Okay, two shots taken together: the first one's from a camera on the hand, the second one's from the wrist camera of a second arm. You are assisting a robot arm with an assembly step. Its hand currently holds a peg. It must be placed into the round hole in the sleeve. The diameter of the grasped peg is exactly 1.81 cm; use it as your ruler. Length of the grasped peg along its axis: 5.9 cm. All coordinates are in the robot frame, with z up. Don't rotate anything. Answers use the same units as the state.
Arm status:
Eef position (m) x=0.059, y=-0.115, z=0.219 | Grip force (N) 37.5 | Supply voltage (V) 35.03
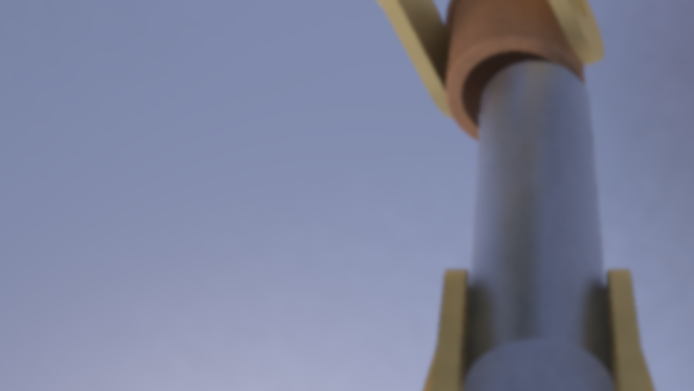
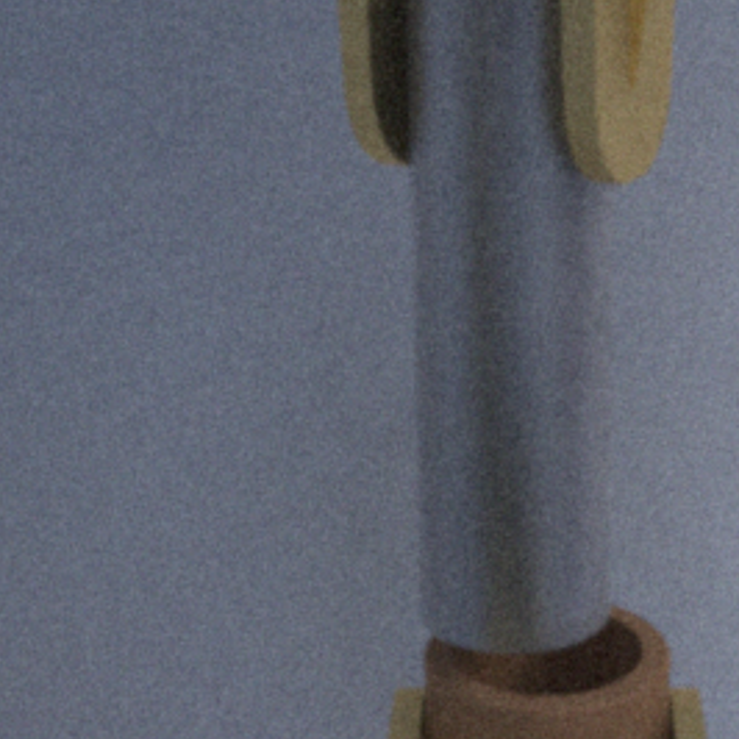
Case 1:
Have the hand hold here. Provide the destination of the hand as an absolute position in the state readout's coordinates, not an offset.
x=0.059, y=-0.115, z=0.219
